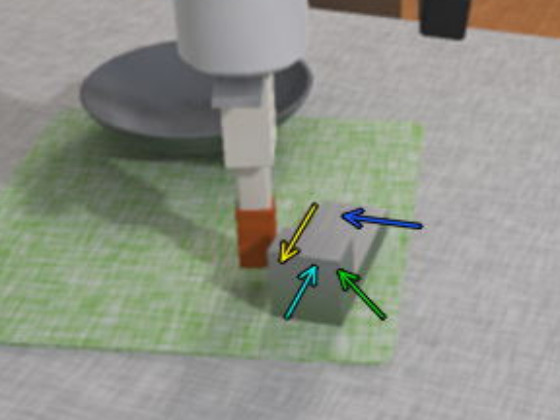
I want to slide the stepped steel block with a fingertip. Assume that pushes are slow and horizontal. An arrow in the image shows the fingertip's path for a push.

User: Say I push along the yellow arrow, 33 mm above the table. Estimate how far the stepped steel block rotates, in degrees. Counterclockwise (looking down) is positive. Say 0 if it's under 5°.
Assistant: 16
